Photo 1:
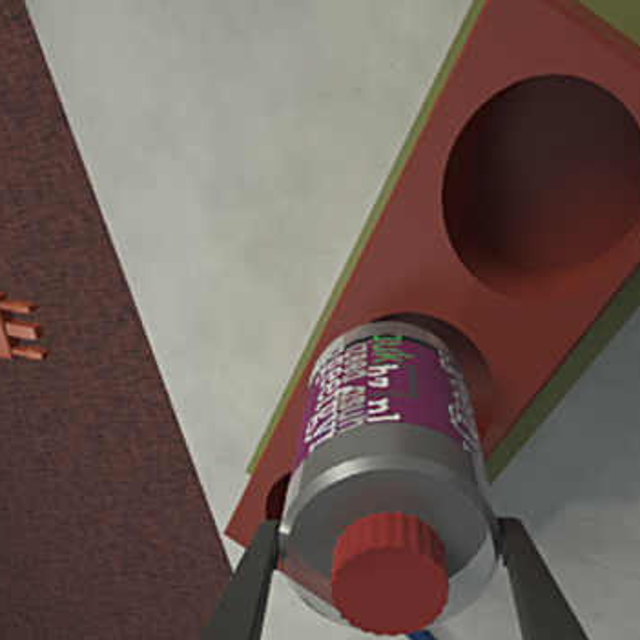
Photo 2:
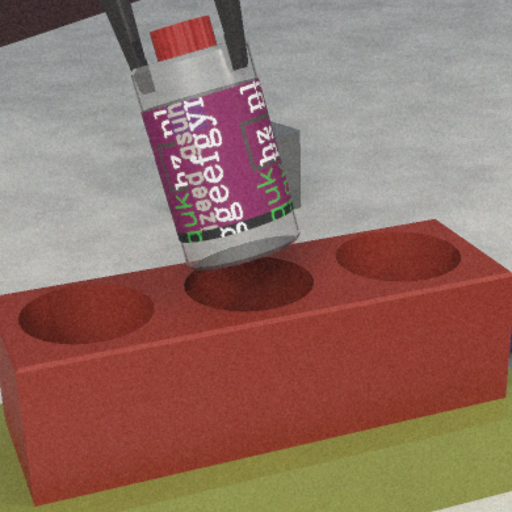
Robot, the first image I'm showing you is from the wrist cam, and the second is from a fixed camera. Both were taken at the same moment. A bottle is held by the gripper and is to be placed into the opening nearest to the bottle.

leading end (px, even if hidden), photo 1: (387, 397)
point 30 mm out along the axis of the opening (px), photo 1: (385, 434)
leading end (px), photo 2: (244, 252)
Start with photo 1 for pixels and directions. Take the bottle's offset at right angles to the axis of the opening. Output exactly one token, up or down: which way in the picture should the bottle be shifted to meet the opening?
down
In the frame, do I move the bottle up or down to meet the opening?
down
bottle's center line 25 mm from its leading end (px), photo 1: (387, 434)
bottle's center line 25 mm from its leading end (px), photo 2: (228, 195)
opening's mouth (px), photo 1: (413, 395)
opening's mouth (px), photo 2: (248, 282)
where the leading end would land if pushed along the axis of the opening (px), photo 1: (403, 376)
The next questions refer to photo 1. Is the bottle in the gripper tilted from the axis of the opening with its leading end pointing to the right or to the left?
left
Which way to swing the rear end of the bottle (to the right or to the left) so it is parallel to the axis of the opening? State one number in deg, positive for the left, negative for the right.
18.9
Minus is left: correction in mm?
3.7 mm
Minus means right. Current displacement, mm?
3.7 mm
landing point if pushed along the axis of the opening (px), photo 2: (246, 289)
